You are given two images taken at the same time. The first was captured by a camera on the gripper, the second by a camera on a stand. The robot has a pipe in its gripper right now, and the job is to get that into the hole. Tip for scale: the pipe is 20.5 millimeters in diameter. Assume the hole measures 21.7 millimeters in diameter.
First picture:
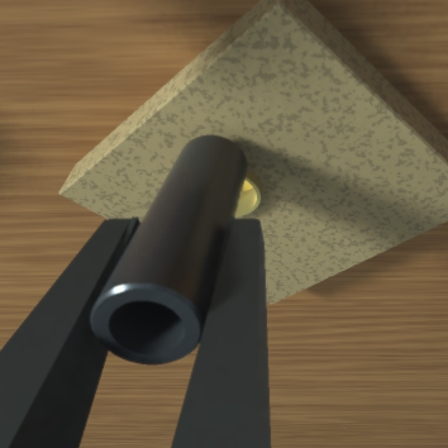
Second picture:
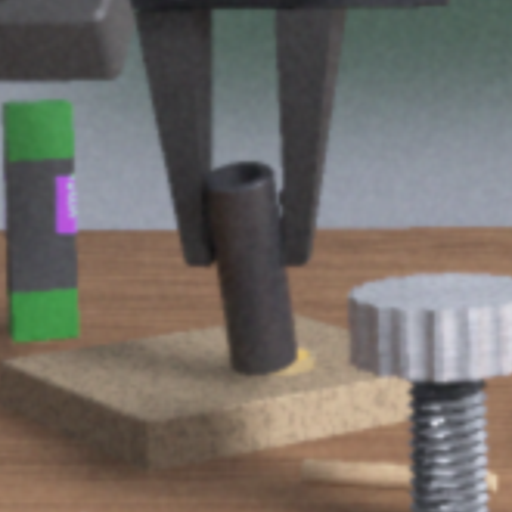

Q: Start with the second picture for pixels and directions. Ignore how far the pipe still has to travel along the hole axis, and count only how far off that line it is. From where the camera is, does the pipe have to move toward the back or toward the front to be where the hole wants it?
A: back
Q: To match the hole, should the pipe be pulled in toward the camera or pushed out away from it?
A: Pushed out
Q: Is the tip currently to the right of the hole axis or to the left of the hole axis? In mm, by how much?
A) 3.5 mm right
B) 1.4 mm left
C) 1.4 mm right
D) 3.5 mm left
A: D
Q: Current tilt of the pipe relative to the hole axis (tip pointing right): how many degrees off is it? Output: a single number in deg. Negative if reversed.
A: 6.0
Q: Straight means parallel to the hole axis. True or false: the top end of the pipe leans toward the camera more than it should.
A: True
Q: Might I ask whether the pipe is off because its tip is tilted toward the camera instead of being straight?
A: No
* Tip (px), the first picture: [213, 165]
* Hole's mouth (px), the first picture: [223, 194]
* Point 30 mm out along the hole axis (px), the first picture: [203, 277]
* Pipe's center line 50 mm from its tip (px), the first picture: [163, 287]
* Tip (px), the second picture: [264, 358]
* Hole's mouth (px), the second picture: [276, 355]
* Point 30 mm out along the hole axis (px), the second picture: [274, 259]
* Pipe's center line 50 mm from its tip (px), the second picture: [243, 207]
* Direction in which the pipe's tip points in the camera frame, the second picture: [0.09, 0.94, 0.32]
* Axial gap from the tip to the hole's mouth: 3.1 mm
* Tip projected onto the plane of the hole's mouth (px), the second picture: [264, 368]
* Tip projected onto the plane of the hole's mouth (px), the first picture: [215, 157]
